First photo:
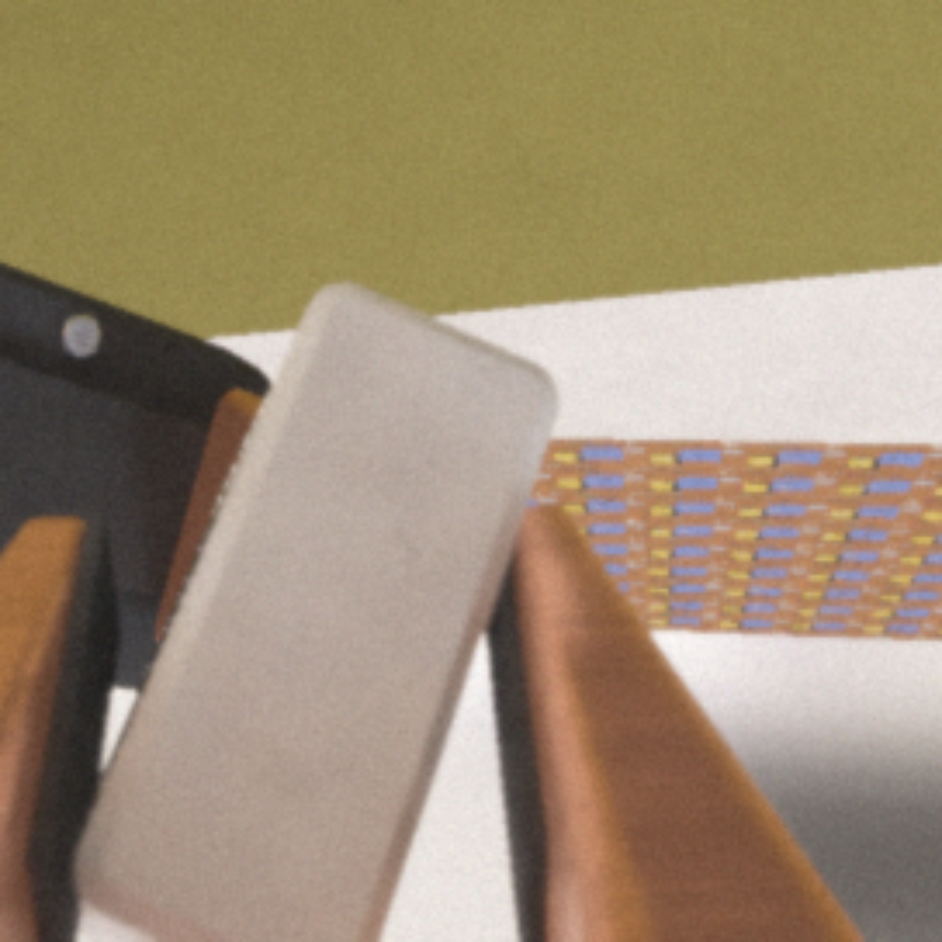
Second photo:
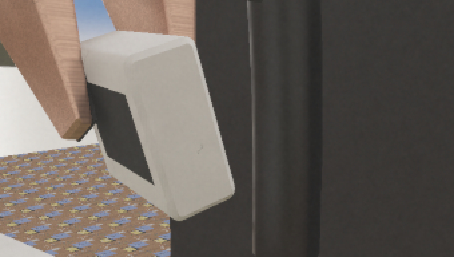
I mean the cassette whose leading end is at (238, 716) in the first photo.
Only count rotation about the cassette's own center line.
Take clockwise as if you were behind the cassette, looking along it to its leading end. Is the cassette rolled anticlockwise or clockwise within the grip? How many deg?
clockwise, 23°
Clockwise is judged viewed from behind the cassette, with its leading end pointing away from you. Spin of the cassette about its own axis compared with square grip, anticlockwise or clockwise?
clockwise
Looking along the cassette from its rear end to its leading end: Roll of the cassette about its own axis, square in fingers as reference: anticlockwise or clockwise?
clockwise
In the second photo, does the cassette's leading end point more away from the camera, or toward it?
toward
